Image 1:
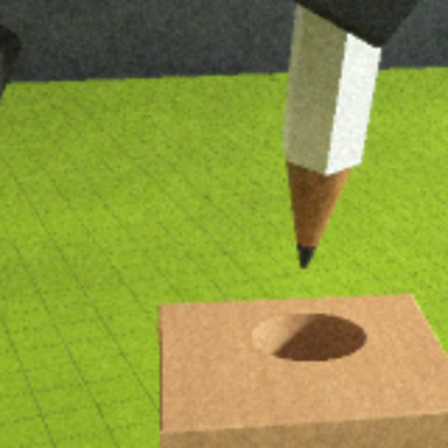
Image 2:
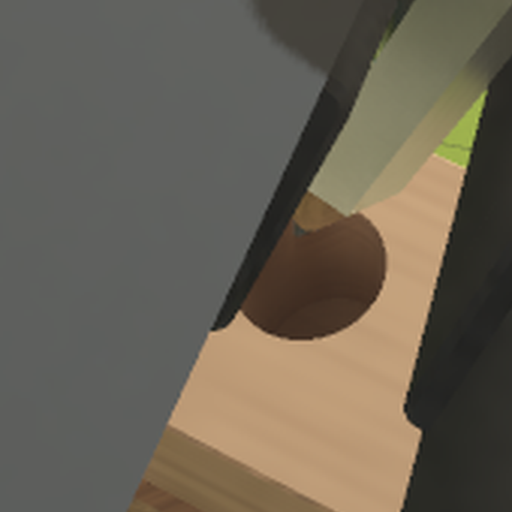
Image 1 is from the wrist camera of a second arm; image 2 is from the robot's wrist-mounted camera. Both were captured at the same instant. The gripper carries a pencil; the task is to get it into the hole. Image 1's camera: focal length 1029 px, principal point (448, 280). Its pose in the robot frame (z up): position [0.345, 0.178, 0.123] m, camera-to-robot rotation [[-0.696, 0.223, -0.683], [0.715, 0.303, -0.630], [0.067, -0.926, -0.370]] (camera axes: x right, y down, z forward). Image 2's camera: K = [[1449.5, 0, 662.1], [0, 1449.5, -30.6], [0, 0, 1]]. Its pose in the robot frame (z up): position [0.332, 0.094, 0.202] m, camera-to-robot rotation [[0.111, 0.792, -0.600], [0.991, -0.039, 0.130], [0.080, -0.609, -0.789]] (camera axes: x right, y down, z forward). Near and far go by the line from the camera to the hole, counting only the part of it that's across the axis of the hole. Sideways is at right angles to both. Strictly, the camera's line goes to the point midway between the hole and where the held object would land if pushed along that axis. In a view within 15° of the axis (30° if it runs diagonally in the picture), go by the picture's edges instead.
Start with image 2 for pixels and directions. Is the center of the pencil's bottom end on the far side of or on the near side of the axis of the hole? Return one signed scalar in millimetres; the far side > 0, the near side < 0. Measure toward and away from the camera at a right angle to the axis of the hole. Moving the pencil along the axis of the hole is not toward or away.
-1.4

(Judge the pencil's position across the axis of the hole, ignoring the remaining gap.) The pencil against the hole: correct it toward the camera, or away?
away

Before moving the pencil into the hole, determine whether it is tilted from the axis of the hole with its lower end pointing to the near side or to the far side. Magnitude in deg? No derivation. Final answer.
far side, 14 deg

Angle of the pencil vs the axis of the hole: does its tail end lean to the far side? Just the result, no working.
no

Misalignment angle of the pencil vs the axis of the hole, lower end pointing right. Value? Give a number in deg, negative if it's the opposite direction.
-17
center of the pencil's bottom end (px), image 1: (303, 266)
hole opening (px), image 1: (309, 336)
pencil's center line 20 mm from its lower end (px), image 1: (321, 146)
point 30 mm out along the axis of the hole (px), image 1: (313, 125)
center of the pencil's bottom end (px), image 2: (298, 231)
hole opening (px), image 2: (309, 268)
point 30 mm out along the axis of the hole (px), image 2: (270, 115)
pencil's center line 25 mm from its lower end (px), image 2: (366, 136)
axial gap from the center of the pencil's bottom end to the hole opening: 10.8 mm
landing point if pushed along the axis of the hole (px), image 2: (310, 280)
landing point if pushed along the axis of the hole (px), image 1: (302, 339)

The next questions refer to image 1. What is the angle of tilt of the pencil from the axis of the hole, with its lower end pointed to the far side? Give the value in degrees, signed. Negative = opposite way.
21

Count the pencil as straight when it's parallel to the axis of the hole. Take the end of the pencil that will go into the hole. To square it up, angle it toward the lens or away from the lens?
Toward the lens

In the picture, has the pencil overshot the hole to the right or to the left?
It has overshot to the left.

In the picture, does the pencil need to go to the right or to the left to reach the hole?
It needs to go to the right.
